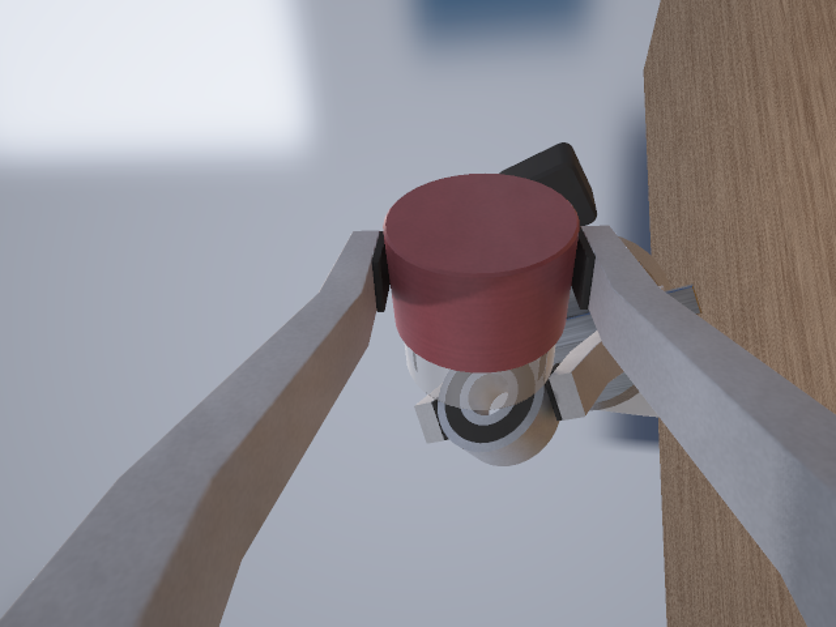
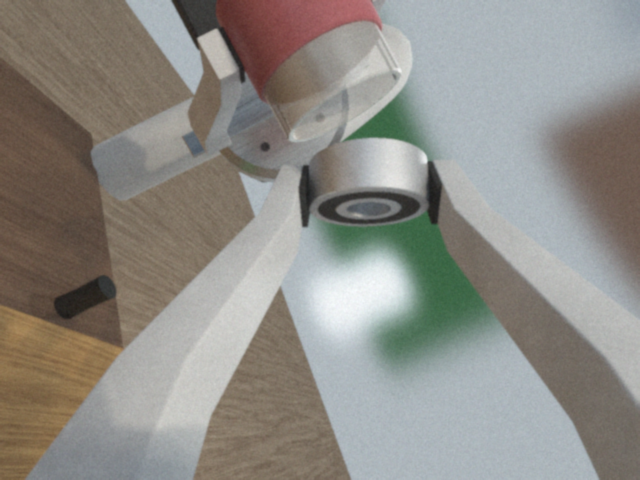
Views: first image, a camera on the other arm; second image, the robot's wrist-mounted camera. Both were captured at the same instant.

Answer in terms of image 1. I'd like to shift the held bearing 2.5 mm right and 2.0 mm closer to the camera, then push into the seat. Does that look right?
Not yet. That move goes the wrong way. Tilt the held bearing's back end 28 degrees left and 16 degrees closer to the camera, pivoting on its leading end. Shift the held bearing 2.5 mm left and 2.0 mm closer to the camera. Then guide it straight in.
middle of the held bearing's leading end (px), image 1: (487, 394)
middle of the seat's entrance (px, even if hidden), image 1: (478, 353)
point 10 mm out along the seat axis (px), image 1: (478, 380)
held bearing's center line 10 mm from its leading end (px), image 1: (503, 407)
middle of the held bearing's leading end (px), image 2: (366, 166)
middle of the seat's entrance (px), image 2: (344, 109)
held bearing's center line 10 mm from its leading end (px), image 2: (367, 199)
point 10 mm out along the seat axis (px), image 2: (360, 139)
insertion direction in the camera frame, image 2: [-0.47, -0.88, -0.01]
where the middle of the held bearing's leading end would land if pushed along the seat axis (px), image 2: (337, 110)
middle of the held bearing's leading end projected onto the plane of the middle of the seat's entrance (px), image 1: (488, 348)
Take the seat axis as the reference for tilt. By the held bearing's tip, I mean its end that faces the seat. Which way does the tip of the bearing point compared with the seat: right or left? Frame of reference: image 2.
Right
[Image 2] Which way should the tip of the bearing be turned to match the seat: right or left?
Left
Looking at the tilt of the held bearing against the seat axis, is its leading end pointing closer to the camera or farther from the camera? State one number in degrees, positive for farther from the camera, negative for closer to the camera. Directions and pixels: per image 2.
22
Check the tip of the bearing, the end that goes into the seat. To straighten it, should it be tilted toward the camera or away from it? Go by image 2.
Toward the camera
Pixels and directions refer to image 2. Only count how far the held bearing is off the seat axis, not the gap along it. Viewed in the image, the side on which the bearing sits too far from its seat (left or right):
Left
